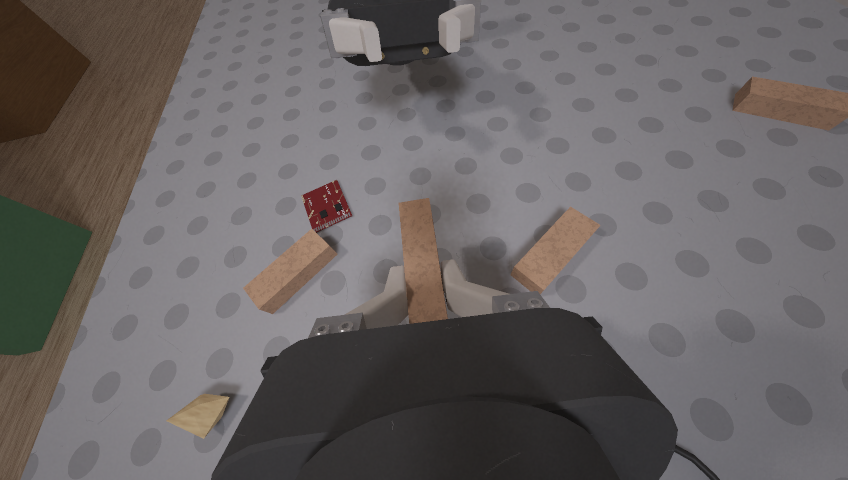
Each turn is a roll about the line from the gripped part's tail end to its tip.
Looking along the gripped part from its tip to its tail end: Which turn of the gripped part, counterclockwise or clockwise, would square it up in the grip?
counterclockwise
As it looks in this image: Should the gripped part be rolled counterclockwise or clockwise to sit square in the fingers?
clockwise
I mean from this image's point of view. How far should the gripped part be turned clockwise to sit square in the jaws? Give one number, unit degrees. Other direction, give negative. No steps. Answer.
4
